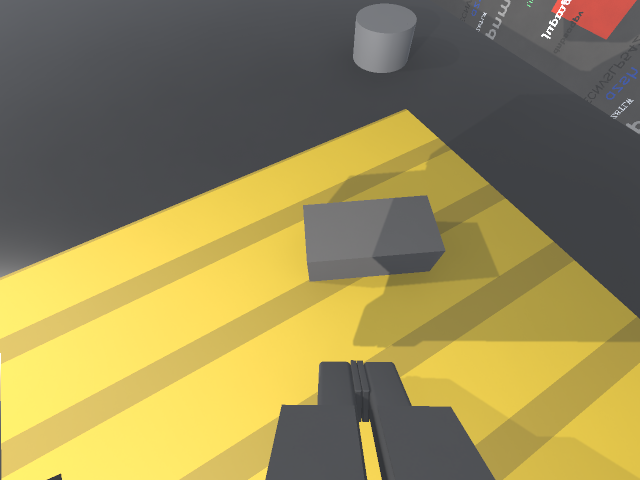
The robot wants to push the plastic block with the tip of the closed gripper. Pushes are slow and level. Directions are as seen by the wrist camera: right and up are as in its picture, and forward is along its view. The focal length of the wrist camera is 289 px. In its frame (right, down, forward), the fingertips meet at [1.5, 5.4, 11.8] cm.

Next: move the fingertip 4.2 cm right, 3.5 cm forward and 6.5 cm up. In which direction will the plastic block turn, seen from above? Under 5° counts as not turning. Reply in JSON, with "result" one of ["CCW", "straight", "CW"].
{"result": "CCW"}

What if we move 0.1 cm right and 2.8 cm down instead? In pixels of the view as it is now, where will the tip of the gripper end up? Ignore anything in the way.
[359, 440]

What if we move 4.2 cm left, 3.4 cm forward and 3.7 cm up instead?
[269, 272]

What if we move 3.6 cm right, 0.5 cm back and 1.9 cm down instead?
[450, 427]

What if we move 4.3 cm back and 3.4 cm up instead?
[376, 316]

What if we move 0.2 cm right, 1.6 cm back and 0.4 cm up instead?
[368, 383]
